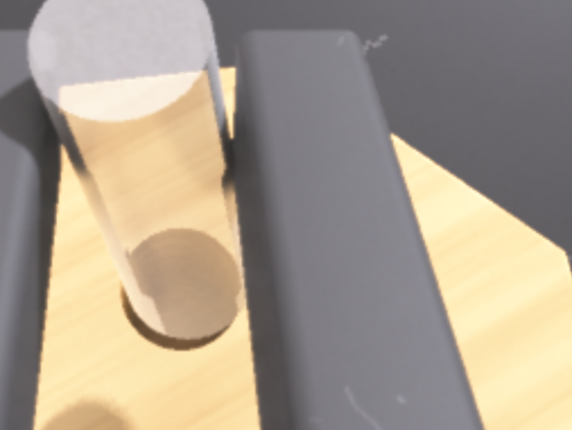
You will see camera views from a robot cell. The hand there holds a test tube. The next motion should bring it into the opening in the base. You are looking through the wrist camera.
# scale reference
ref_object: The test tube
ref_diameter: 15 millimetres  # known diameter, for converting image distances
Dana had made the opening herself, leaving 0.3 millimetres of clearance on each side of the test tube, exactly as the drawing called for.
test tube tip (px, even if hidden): (190, 278)
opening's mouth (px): (180, 287)
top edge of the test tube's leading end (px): (189, 224)
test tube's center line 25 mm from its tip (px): (162, 185)
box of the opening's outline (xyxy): [119, 228, 242, 350]
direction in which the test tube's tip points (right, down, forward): [0.14, 0.57, 0.81]
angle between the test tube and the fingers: 64°
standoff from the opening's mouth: 11 mm
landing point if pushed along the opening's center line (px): (190, 302)
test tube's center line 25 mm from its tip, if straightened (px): (189, 207)
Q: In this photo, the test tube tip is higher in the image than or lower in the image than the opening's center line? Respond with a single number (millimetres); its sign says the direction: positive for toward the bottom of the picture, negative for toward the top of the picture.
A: +2
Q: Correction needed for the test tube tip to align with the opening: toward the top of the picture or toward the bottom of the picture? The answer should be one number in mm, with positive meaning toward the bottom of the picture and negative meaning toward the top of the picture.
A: -2
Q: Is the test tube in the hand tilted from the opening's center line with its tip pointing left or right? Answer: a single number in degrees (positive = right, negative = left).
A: +6
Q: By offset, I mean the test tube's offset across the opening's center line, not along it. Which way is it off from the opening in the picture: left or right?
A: Right
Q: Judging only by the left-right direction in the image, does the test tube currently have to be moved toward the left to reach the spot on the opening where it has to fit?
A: Yes
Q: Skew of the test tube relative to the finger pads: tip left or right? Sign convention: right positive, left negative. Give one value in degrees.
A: +8
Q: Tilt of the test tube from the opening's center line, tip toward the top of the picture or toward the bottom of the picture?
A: down
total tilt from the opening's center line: 8°
